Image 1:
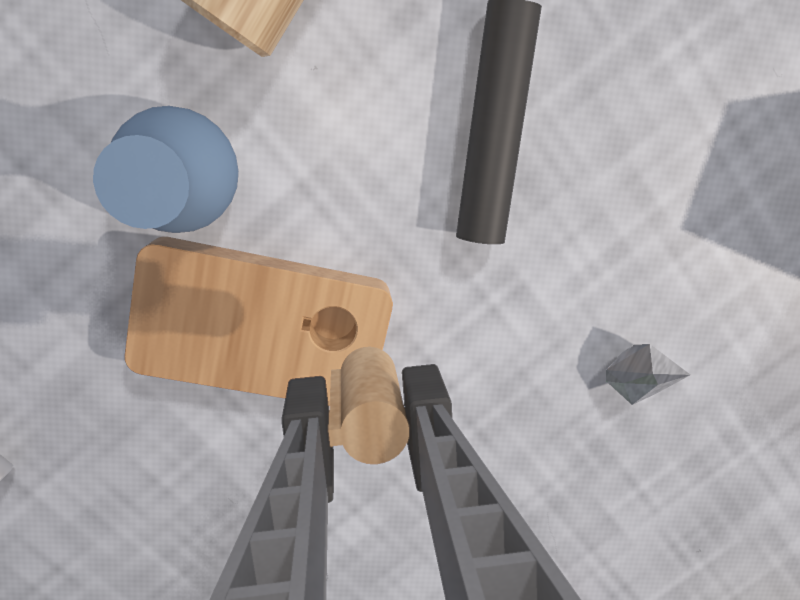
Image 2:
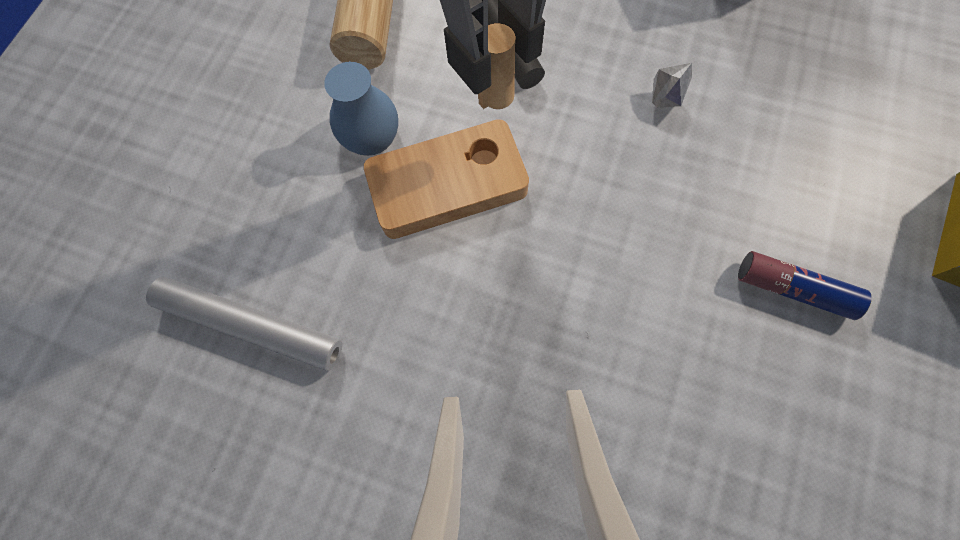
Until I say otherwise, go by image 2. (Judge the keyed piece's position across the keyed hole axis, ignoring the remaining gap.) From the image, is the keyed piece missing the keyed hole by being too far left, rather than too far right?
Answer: No
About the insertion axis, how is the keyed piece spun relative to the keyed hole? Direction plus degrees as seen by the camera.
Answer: CCW 17.1°
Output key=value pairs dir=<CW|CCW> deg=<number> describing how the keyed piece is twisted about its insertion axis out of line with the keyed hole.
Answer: dir=CCW deg=17.1
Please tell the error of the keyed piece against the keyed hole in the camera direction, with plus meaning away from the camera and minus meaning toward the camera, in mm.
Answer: +5.2 mm
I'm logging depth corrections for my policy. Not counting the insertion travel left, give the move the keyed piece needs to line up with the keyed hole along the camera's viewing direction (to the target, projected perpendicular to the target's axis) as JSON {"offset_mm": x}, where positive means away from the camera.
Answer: {"offset_mm": -5.2}
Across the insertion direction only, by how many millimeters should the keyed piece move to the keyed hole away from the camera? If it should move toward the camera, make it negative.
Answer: -5.2 mm
